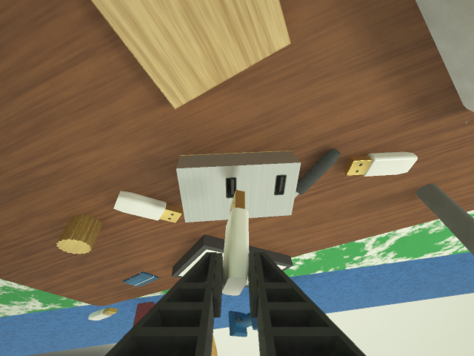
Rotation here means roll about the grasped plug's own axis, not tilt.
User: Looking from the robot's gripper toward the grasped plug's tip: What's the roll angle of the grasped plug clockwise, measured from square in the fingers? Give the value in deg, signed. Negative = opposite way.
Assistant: 14
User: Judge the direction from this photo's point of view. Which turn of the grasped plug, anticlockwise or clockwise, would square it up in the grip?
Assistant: anticlockwise
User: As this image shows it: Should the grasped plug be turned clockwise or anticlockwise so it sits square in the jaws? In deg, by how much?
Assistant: anticlockwise, 14 degrees
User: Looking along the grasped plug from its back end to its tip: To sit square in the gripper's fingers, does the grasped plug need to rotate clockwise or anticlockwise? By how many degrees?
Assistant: anticlockwise, 14 degrees
